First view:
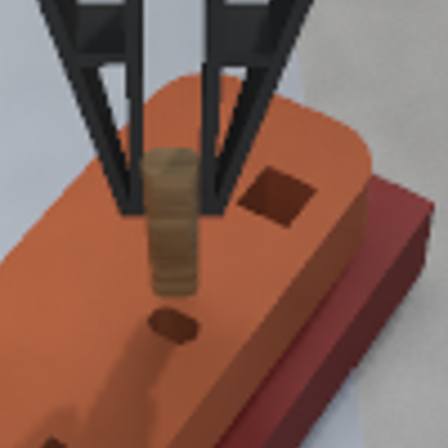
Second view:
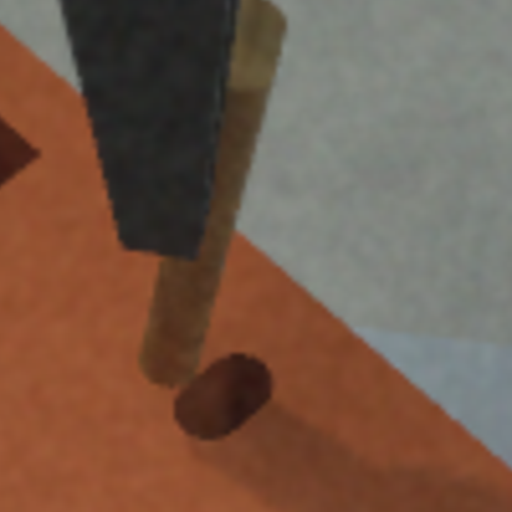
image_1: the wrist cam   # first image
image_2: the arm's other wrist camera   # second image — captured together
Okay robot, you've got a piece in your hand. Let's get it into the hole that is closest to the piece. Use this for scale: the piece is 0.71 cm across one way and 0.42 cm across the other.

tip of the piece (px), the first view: (175, 284)
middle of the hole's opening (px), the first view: (173, 325)
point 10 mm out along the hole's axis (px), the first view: (168, 285)
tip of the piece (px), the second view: (172, 344)
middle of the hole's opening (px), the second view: (223, 396)
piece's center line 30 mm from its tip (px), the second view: (241, 61)
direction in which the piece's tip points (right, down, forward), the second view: [-0.13, 0.38, 0.92]
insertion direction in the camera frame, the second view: [0.00, 0.36, 0.93]
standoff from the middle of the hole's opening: 4.8 mm
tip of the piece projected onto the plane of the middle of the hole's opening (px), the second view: (172, 380)
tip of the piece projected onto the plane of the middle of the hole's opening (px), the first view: (177, 303)

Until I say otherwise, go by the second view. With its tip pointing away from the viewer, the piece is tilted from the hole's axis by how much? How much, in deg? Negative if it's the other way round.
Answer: -1

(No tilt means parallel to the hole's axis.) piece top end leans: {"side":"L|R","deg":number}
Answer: {"side":"R","deg":8}

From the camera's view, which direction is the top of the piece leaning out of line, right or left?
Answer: Right

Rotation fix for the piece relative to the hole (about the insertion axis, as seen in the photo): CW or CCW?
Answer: CW

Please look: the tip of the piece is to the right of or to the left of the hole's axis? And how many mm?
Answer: left, 3.7 mm

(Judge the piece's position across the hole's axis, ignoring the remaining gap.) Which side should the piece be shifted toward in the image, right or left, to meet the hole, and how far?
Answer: Right, 3.7 mm

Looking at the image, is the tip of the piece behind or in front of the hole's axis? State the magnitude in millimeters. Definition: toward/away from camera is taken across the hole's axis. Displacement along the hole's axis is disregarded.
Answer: behind, 1.2 mm

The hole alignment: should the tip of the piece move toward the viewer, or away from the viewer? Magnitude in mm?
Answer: toward, 1.2 mm

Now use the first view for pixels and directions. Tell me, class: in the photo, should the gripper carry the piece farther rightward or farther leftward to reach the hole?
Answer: It should carry it farther leftward.
